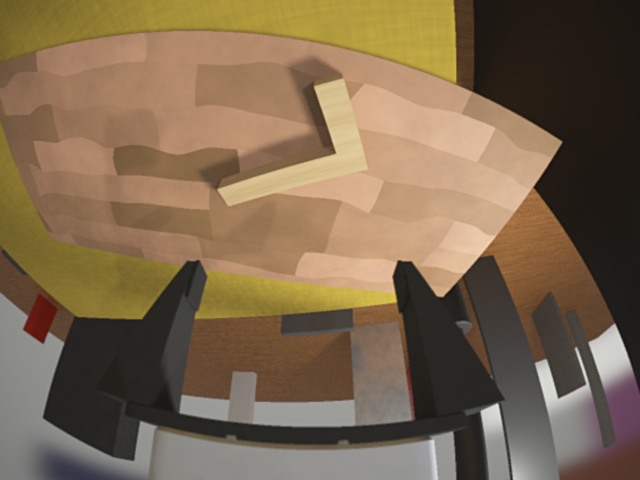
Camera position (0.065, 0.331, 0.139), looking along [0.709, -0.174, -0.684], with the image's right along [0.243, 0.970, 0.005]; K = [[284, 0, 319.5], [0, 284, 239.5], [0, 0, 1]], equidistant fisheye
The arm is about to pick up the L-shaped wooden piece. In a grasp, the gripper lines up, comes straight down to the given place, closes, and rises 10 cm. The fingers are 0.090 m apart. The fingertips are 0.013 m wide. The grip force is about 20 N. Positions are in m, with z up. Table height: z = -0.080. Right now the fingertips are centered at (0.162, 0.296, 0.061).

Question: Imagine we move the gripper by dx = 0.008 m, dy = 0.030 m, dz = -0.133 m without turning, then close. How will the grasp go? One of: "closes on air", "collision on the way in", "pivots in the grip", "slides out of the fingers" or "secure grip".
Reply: secure grip
